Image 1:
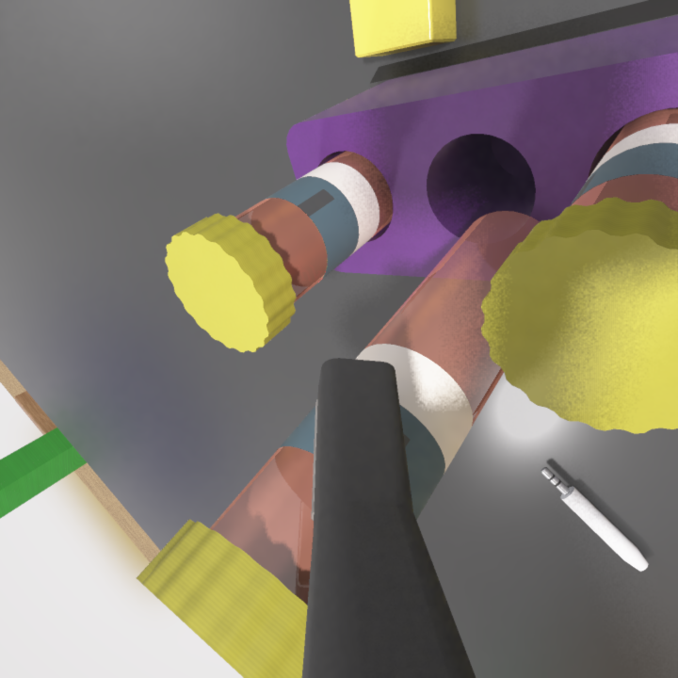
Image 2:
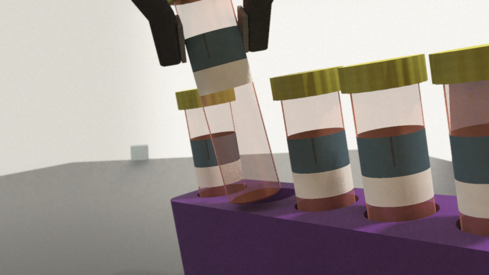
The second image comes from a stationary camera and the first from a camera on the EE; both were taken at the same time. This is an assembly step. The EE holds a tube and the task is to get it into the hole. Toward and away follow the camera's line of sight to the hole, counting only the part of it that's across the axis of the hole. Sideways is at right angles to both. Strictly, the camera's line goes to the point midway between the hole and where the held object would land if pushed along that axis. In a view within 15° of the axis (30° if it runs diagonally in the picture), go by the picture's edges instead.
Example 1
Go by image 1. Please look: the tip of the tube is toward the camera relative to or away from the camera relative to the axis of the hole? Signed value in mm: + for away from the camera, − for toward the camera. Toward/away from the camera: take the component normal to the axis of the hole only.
4.8

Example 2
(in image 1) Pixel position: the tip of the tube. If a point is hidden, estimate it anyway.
(511, 255)

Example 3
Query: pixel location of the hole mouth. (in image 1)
(477, 192)

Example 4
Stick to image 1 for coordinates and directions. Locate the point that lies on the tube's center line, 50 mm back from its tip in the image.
(416, 386)

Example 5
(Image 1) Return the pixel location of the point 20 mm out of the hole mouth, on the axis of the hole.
(444, 224)

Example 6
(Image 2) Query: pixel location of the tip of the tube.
(255, 195)

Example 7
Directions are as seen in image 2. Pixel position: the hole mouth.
(268, 195)

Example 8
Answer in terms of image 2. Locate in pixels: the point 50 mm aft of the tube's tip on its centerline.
(227, 93)

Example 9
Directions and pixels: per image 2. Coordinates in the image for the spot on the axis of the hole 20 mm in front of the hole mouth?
(261, 157)

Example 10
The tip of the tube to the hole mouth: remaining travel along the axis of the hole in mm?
4.8 mm

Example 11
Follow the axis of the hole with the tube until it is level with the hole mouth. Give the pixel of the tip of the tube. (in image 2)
(256, 205)

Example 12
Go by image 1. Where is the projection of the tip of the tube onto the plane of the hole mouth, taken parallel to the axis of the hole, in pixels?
(518, 246)

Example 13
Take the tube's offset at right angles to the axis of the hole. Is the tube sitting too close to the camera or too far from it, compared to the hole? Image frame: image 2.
Too close

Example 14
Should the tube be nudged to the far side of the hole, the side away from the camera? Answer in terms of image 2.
Yes
